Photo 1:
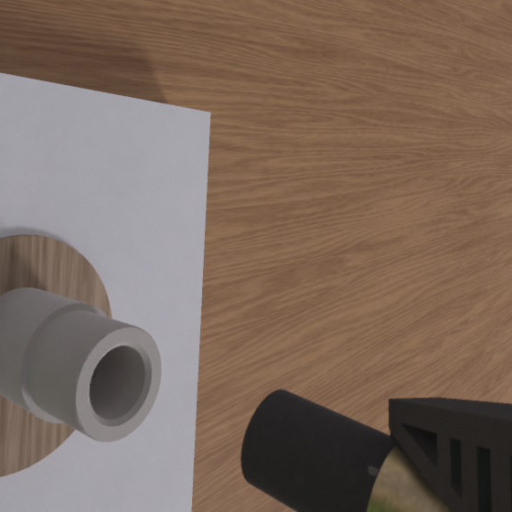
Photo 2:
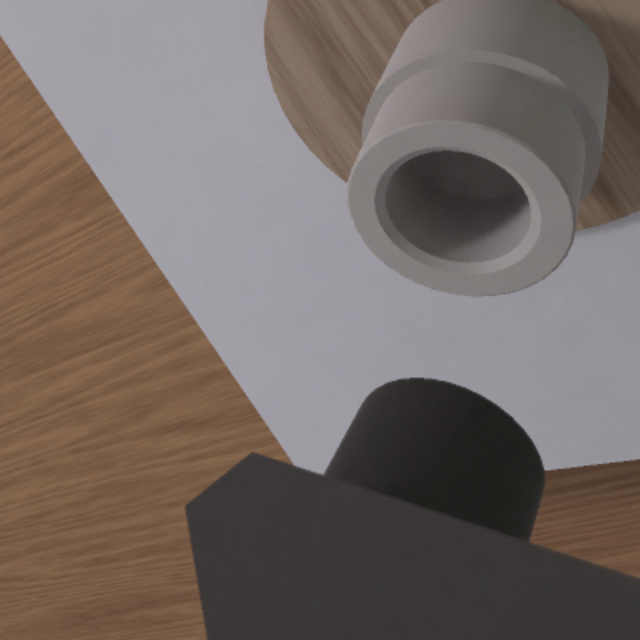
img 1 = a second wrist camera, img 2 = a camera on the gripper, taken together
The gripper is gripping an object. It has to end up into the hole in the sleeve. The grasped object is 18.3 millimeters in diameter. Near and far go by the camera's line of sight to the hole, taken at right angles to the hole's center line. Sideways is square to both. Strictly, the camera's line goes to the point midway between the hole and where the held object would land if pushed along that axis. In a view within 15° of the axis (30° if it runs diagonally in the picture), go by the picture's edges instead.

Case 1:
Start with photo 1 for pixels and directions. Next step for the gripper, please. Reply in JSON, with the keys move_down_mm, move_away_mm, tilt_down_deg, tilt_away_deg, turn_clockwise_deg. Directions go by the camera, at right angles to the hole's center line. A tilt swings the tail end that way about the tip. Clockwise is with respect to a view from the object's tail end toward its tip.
{"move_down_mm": 1.9, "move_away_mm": 5.5, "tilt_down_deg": -4, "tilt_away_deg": -4, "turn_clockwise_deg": 0}
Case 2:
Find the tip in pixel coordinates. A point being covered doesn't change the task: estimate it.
(267, 435)
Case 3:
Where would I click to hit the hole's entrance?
(121, 383)
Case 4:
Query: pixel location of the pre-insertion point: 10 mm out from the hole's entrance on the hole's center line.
(148, 395)
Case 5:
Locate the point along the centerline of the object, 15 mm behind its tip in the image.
(340, 472)
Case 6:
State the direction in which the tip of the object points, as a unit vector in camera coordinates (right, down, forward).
[-0.71, -0.13, 0.69]
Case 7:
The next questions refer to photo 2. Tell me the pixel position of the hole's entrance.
(454, 211)
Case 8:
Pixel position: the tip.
(446, 450)
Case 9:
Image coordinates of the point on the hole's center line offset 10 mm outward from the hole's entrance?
(443, 247)
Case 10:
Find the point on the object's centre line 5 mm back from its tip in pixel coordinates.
(435, 478)
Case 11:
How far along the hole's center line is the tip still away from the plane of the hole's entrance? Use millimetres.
47.7 mm
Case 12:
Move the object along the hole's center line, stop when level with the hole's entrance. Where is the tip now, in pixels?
(498, 227)
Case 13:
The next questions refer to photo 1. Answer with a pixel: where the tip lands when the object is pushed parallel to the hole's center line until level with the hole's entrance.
(110, 370)
